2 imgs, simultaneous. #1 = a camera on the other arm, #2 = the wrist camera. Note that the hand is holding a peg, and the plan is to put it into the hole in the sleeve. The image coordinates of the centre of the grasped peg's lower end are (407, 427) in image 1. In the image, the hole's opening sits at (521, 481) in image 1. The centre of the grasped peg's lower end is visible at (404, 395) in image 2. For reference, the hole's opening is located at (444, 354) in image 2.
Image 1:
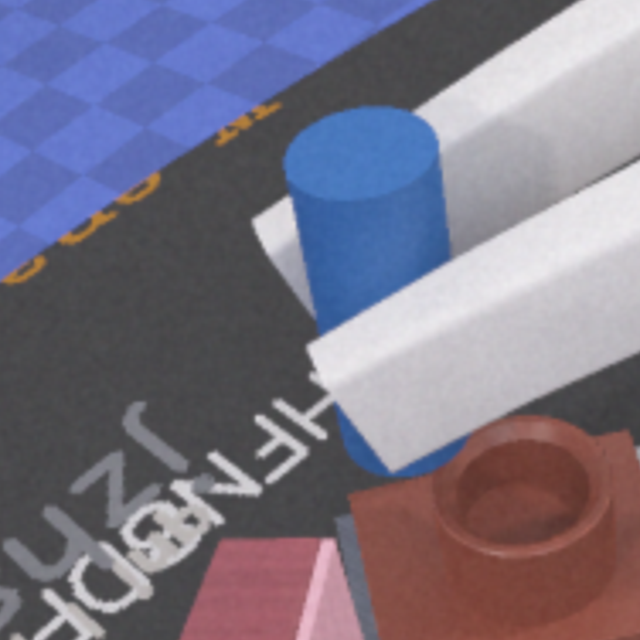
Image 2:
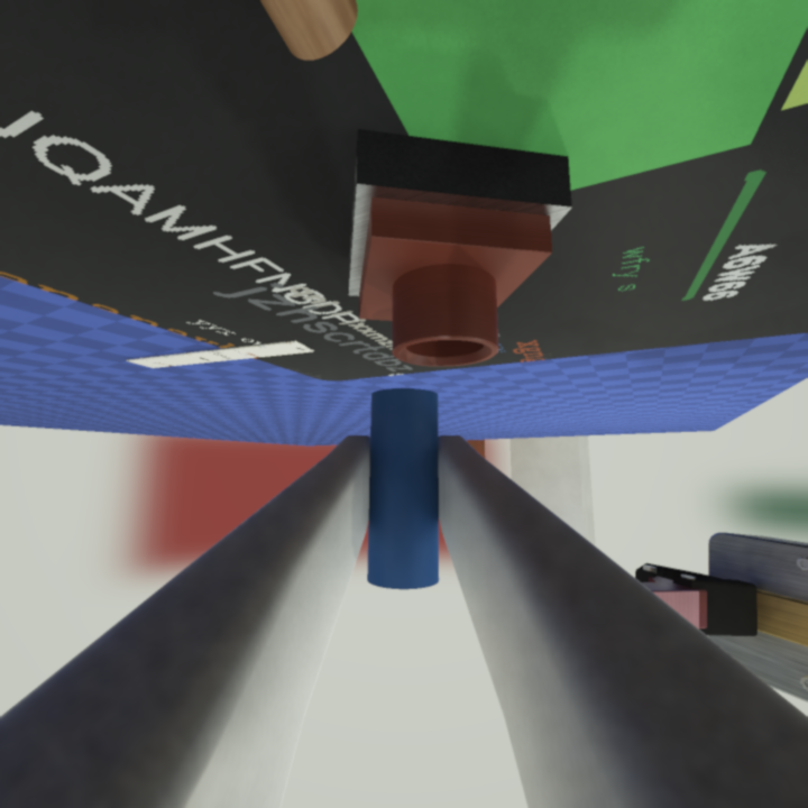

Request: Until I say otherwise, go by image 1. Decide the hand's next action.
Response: Move the peg 15.9 mm right and 7.1 mm toward the camera. Then slide it straight in.
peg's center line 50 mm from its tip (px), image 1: (363, 164)
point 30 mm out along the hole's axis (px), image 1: (506, 342)
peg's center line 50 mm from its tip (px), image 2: (403, 572)
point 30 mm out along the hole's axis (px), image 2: (446, 467)
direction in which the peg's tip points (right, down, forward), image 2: [0.01, -0.99, 0.17]
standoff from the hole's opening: 8.7 mm
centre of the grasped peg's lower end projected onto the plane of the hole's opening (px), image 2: (404, 366)
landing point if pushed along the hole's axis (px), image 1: (414, 464)
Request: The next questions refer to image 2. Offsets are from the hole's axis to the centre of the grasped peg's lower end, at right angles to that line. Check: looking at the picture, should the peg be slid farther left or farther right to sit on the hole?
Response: Farther right
